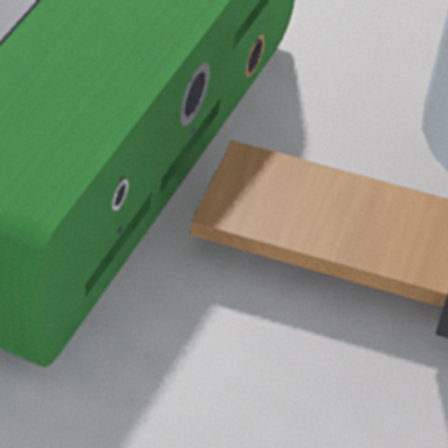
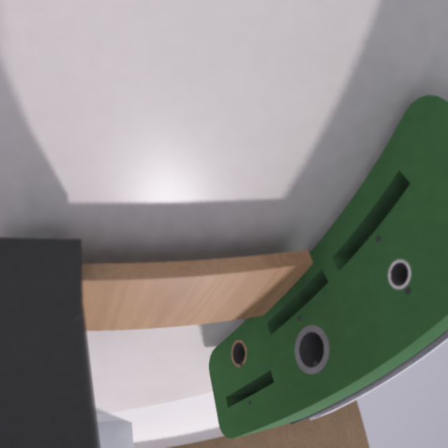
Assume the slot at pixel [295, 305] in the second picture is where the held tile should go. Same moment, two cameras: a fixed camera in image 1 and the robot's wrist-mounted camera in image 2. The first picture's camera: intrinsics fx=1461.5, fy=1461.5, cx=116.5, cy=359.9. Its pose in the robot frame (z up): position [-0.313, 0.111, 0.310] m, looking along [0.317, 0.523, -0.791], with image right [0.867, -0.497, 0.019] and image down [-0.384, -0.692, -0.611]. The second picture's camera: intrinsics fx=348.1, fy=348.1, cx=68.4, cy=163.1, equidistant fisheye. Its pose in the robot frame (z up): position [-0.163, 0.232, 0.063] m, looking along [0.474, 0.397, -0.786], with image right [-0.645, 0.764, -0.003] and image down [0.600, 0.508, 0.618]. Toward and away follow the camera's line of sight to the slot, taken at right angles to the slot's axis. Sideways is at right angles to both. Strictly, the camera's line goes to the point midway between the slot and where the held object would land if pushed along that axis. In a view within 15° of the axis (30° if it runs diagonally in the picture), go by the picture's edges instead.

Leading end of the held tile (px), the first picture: [210, 186]
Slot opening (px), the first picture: [190, 144]
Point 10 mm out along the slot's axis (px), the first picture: [222, 156]
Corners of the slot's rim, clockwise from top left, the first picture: [220, 97], [218, 112], [160, 193], [161, 179]
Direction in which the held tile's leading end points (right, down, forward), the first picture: [-0.94, -0.29, 0.19]
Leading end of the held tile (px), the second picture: [284, 286]
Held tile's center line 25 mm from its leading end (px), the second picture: [223, 294]
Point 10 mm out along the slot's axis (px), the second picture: [276, 307]
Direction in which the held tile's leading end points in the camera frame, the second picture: [1.00, 0.01, 0.00]
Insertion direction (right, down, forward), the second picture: [0.99, 0.11, 0.08]
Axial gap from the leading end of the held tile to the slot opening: 11.0 mm
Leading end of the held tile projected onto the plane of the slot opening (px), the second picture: [305, 284]
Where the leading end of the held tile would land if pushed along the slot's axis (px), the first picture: [176, 172]

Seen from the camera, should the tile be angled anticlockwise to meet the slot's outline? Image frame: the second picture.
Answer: Yes

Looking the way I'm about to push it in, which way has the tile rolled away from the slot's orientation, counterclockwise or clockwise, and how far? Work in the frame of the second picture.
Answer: Clockwise, 4°.

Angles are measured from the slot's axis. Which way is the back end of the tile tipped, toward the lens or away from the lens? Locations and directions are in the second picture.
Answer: Away from the lens

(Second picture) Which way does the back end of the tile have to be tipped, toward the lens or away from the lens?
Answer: Toward the lens

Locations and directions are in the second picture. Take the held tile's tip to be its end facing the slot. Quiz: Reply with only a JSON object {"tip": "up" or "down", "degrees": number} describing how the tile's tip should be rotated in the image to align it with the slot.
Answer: {"tip": "down", "degrees": 4}

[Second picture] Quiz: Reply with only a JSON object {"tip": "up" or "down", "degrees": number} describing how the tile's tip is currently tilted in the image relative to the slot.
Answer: {"tip": "up", "degrees": 4}

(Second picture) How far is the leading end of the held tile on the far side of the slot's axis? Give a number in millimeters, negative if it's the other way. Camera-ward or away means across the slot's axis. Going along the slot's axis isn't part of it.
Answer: -6.1

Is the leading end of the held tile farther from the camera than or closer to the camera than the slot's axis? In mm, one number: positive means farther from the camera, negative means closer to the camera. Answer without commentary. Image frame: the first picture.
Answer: -3.6

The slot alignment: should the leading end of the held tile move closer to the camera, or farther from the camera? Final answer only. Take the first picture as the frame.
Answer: Farther
